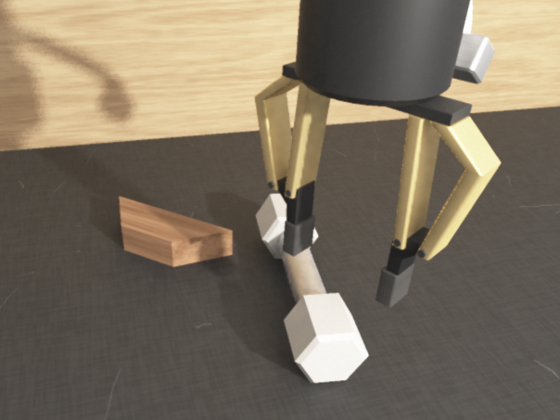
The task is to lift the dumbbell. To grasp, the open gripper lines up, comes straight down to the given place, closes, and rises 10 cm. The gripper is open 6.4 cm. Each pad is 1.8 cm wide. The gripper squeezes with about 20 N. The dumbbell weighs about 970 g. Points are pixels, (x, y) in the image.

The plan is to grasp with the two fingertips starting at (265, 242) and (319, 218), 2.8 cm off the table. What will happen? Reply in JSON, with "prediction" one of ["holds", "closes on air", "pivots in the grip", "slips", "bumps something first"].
{"prediction": "slips"}
